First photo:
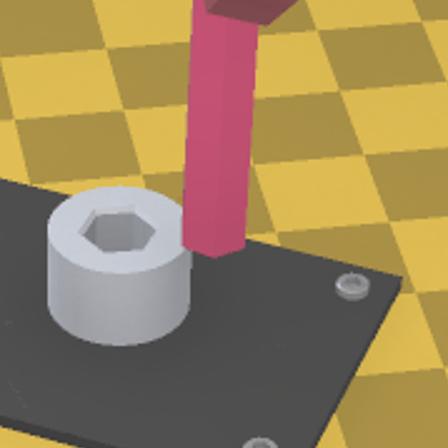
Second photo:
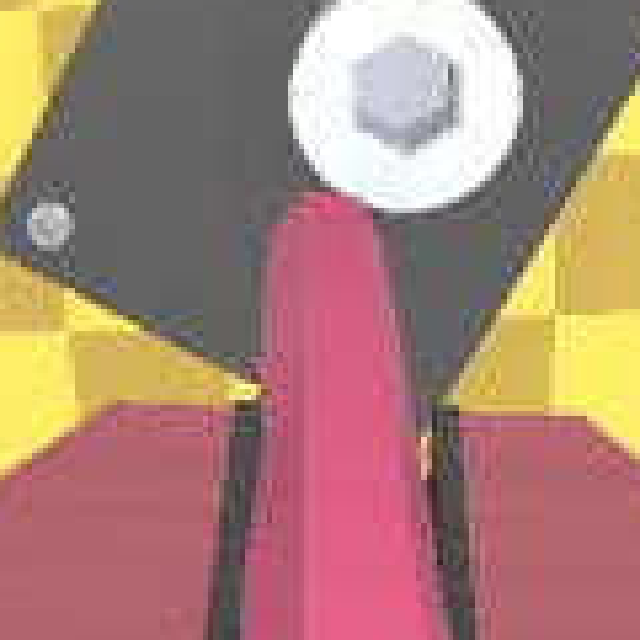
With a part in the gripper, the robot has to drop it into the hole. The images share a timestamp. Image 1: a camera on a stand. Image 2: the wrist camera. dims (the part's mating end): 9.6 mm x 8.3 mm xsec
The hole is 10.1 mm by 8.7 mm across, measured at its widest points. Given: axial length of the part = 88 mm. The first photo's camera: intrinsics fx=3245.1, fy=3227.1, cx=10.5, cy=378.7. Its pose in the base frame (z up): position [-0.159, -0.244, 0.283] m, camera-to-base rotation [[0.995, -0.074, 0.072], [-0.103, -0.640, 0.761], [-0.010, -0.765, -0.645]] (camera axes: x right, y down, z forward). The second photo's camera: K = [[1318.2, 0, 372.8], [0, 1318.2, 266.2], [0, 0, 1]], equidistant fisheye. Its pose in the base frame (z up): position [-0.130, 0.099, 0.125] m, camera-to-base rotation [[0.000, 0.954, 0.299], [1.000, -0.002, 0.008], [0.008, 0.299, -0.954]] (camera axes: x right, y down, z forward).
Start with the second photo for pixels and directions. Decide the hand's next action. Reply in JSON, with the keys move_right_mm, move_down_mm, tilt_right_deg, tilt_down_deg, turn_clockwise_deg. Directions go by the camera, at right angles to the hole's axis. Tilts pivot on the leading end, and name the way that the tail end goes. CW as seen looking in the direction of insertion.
{"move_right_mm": 6.8, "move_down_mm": -11.7, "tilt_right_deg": -2, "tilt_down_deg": -1, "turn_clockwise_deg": 21}
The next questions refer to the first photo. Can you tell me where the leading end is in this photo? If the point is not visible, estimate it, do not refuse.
(212, 240)
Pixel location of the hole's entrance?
(119, 228)
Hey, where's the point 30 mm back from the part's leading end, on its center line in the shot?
(223, 50)
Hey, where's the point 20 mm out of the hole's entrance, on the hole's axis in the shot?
(121, 109)
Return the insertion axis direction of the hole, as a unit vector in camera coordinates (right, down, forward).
[0.01, 0.76, 0.64]
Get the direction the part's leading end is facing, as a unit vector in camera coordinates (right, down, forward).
[-0.01, 0.79, 0.61]
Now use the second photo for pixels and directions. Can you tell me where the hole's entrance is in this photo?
(405, 99)
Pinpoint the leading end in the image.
(326, 238)
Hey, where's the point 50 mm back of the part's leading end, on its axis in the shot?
(342, 537)
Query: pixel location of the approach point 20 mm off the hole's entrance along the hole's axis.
(414, 149)
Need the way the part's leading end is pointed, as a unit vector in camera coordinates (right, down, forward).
[-0.05, -0.32, 0.95]
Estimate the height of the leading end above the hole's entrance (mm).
2.1 mm
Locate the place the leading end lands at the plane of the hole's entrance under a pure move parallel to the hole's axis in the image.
(327, 231)
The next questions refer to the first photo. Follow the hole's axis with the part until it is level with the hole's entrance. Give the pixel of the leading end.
(212, 253)
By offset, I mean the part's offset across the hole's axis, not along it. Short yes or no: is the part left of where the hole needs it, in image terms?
No
